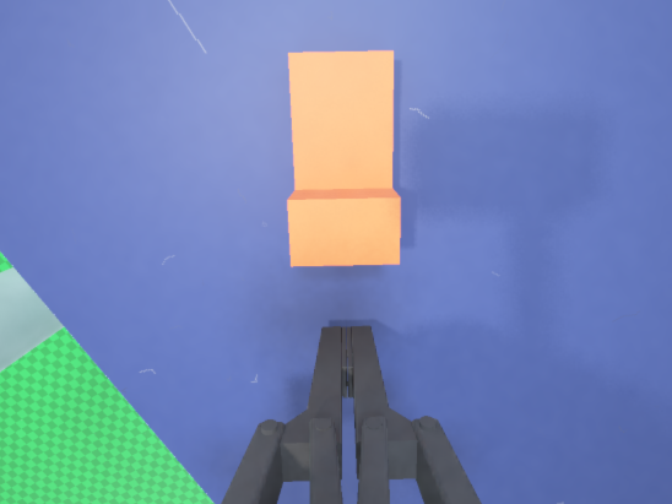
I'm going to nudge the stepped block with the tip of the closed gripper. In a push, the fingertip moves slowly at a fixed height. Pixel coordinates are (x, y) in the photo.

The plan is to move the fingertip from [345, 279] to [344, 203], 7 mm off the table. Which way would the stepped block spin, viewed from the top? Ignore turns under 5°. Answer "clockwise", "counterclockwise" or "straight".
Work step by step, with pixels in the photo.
In the photo, it goes mostly up.
The center of mass is at [343, 173].
The push's line passes through the center of mass.
Pushing up, through the center of mass, slides it with almost no turn.
Answer: straight
